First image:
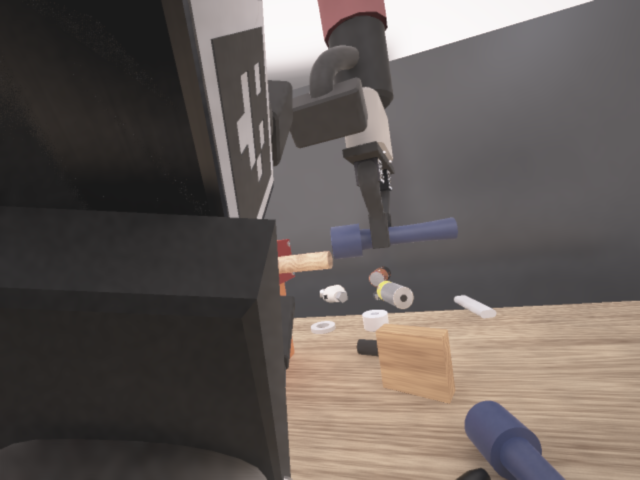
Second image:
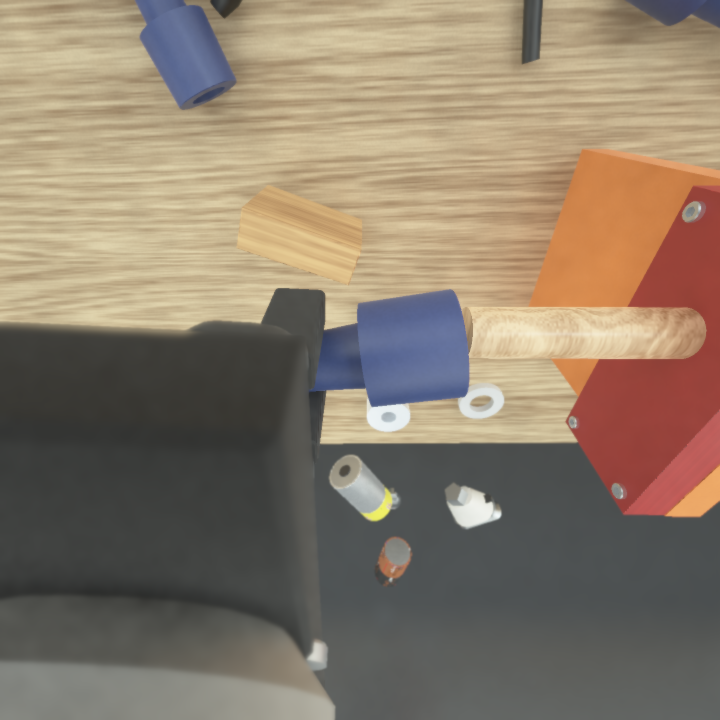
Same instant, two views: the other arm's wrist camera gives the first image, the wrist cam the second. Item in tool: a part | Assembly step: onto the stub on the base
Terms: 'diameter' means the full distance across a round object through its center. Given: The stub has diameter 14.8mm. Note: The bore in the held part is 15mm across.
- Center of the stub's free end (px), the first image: (330, 259)
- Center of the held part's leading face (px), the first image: (333, 243)
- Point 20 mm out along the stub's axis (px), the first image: (353, 257)
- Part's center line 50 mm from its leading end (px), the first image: (395, 235)
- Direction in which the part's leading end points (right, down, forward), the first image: [-0.98, 0.13, 0.14]
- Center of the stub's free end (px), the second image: (464, 332)
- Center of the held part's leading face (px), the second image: (456, 343)
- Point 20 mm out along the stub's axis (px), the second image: (395, 332)
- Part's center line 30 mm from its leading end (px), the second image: (338, 358)
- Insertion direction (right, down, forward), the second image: [1.00, 0.01, -0.02]
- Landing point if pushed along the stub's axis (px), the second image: (482, 343)
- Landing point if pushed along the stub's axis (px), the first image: (325, 244)

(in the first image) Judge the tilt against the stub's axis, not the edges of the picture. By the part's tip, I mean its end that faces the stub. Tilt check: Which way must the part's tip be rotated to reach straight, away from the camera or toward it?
The tip must be rotated 10° away from the camera.

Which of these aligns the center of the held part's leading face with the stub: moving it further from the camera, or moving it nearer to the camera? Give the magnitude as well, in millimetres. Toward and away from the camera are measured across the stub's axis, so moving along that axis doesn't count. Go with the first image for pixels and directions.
Further, 6.9 mm

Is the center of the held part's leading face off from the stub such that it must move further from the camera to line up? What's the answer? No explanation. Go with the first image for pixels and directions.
Yes

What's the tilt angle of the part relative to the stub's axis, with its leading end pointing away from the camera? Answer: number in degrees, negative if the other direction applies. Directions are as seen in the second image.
-6

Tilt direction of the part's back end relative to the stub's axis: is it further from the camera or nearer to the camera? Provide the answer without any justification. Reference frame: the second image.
Further

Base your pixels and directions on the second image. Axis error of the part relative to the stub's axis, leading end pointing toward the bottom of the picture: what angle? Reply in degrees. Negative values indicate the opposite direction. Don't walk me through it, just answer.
-8

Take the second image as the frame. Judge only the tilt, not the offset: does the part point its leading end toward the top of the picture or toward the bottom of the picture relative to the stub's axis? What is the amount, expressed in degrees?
Up, 8°
